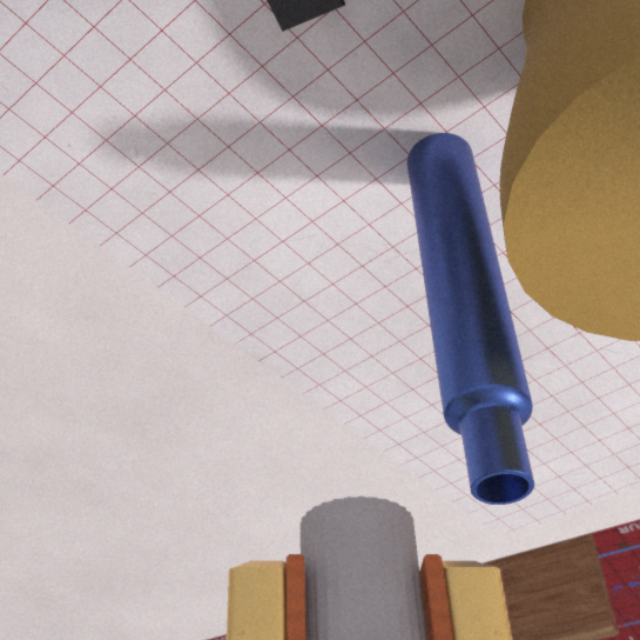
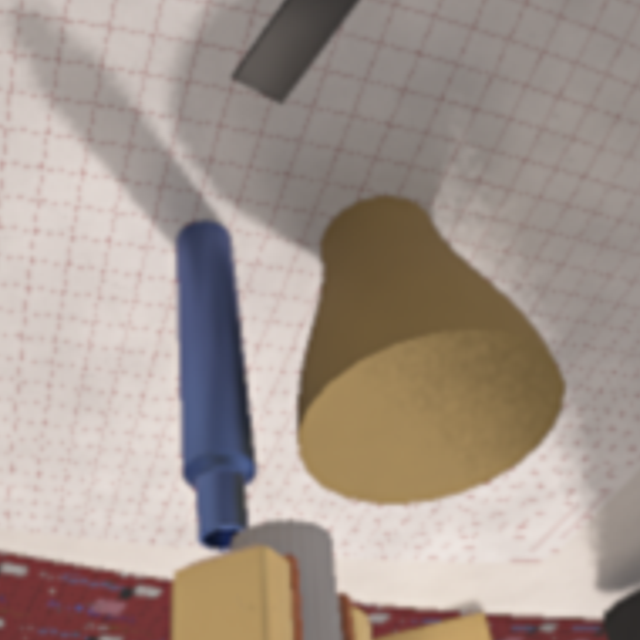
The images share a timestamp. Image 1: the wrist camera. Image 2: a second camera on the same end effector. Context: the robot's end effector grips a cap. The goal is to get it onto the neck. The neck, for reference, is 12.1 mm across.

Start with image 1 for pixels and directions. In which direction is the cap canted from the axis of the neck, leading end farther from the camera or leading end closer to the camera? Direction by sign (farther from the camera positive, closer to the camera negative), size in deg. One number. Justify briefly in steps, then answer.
If it were straight, the cap would be seen about 60° from end-on
It's seen about 64° from end-on
Its back end leans 64 - 60 = 4° farther from the camera, so its leading end points closer to the camera
So: -4
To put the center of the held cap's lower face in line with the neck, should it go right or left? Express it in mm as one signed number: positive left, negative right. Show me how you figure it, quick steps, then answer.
Leading end at (356, 523), neck at (502, 488)
Gap along the axis ≈ 25.7 mm
Pushed straight on, it lands at (349, 386)
Its miss has a component of 138.2 px left
Scale that way ≈ 5.64 px/mm
Offset = 138.2 / 5.64 = 24.5 mm
So: -24.5
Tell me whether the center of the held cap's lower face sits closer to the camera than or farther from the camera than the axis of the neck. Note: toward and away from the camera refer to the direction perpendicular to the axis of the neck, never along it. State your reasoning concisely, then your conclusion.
Image 1: leading end at (356, 523), neck at (502, 488)
Image 2: leading end at (282, 542), neck at (224, 539)
Let g be the gap along the axis, d the offset away from image 1's camera, and s the offset to the right in image 1
s ≈ -24.5 mm
In image 1 it looks 2.2 mm out along the axis: 0.85 g + 0.52 d + 0.04 s = 2.2
In image 2 it looks 9.4 mm across the axis (right is positive): -0.73 d + 0.68 s = 9.4
Solving: g = 25.6 mm, d = -35.7 mm
So: Closer
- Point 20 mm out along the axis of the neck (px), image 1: (521, 587)
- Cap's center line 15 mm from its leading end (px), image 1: (363, 626)
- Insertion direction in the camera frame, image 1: [0.02, -0.70, 0.71]
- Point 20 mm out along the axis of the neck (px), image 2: (229, 619)
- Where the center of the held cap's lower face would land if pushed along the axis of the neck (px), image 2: (267, 421)
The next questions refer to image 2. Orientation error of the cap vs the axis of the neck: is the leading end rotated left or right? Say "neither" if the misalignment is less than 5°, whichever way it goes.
neither
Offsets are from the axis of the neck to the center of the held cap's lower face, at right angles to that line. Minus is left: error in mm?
10.9 mm
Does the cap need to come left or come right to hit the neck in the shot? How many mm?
Left, 10.9 mm
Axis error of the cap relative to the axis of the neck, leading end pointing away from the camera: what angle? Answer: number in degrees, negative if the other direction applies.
-3
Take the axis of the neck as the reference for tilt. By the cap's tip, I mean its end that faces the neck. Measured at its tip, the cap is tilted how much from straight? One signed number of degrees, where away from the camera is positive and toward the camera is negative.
-3°
